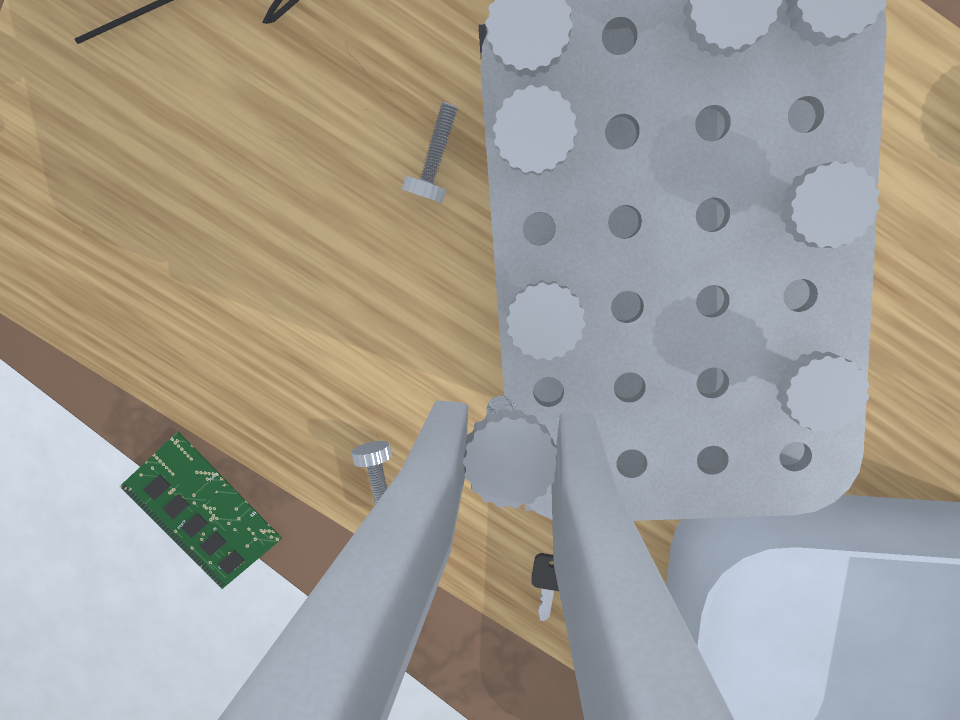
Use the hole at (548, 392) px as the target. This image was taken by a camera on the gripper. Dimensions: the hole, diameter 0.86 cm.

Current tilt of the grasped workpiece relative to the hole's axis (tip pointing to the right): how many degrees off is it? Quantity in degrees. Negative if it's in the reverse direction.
-5

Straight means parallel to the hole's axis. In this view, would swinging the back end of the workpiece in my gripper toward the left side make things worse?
No

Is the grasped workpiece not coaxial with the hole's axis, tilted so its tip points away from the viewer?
Yes

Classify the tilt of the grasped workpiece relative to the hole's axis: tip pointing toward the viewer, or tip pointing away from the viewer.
Away

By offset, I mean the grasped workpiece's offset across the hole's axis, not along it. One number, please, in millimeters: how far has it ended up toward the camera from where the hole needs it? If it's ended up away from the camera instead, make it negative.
-2.5 mm
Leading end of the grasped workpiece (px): [500, 409]
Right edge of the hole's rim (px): [564, 392]
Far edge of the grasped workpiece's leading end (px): [500, 423]
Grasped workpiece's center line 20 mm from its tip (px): [505, 432]
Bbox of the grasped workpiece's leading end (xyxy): [486, 395, 515, 423]
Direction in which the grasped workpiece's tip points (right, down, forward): [-0.02, -0.19, 0.98]
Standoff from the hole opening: 9.6 mm
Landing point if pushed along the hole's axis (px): [502, 399]
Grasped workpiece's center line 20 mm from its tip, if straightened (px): [497, 434]
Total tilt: 6°
